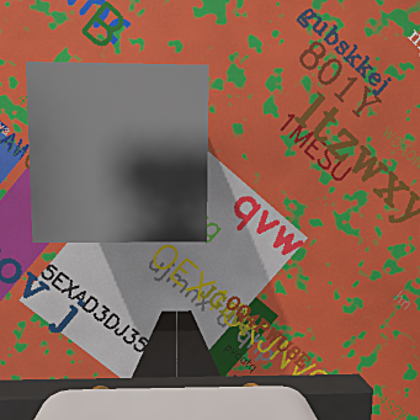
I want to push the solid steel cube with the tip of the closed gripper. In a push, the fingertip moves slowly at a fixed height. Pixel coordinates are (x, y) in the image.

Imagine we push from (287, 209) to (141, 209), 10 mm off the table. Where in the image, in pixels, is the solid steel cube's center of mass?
(133, 159)

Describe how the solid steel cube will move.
It slides, and turns clockwise by about 35° (seen from above).
